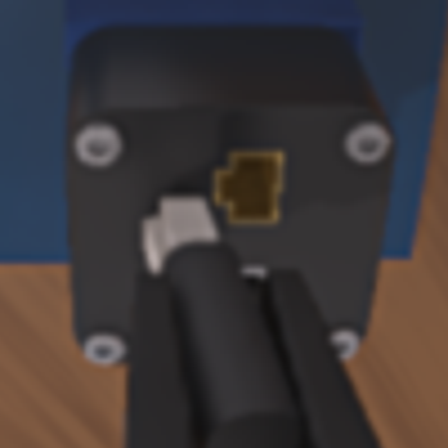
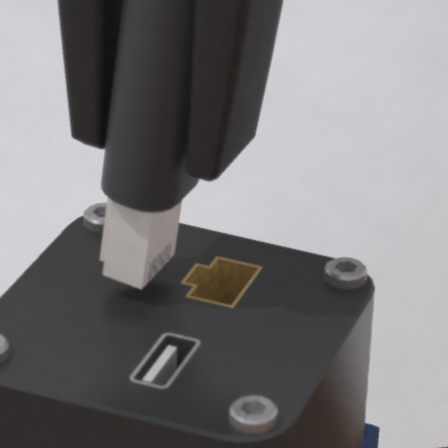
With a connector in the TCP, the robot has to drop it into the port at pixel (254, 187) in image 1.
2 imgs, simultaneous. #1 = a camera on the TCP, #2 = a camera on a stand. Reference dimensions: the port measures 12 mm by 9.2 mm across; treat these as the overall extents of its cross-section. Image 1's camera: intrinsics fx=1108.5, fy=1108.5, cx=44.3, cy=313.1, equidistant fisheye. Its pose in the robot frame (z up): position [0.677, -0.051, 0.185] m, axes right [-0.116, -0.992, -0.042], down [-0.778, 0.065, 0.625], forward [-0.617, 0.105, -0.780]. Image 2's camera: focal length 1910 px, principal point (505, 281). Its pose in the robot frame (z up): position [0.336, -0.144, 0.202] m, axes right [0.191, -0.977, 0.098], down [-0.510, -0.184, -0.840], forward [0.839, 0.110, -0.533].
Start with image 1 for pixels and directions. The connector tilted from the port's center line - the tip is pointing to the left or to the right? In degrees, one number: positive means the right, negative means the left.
-7
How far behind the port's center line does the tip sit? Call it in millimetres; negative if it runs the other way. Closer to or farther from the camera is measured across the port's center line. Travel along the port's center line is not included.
4
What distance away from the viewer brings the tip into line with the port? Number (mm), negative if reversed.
-4
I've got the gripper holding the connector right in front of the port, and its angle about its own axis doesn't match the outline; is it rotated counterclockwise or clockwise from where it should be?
It's rotated 2° clockwise from where it should be.
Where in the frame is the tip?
(179, 229)
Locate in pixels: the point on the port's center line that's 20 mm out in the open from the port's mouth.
(270, 261)
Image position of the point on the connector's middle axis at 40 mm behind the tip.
(232, 396)
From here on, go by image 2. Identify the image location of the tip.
(138, 265)
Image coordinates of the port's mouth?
(224, 281)
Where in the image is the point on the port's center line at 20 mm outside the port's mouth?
(227, 172)
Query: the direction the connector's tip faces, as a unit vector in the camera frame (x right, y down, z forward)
[-0.22, 0.82, 0.54]
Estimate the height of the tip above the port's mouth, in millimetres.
3 mm
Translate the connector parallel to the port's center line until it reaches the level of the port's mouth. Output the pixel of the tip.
(138, 283)
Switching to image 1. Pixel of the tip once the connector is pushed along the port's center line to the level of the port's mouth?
(178, 217)
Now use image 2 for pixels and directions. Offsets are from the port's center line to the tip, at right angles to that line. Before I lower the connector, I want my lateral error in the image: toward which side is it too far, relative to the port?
The left.
